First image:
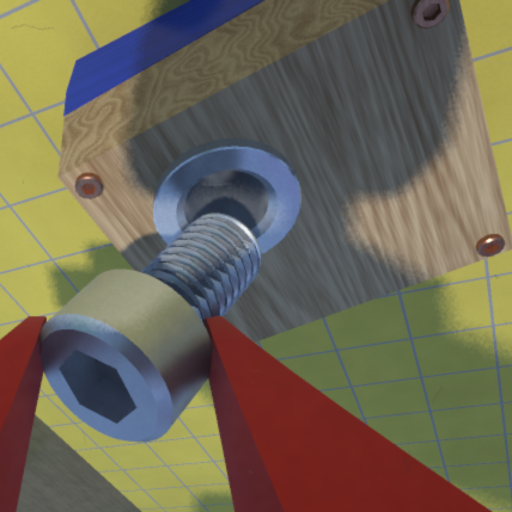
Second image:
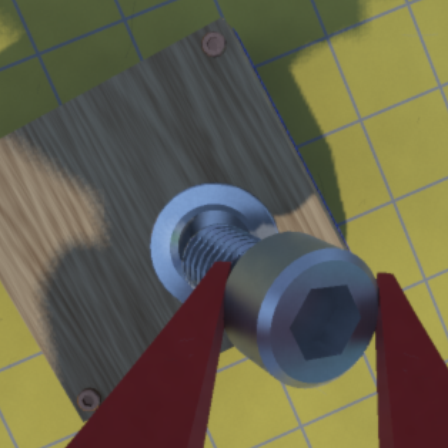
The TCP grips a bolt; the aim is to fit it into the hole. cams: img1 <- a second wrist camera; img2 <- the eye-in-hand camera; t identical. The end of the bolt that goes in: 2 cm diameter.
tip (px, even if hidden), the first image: (224, 248)
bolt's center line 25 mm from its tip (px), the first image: (170, 307)
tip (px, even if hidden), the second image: (215, 258)
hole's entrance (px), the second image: (214, 248)
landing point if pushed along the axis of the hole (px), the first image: (219, 210)

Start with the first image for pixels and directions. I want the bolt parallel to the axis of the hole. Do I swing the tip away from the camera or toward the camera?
toward
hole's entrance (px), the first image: (226, 211)

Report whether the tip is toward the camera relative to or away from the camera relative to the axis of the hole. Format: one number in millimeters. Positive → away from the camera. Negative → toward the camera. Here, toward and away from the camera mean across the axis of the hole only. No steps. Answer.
-0.7
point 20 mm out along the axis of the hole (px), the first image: (235, 266)
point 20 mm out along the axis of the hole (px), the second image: (204, 261)
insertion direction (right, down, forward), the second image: [0.03, -0.15, 0.99]
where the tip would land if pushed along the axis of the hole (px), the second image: (221, 250)

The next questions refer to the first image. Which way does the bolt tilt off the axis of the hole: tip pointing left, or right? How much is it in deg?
31.2° right

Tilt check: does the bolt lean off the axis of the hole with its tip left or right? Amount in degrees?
31.2° right

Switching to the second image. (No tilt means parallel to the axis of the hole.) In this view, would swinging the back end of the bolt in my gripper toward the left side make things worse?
No
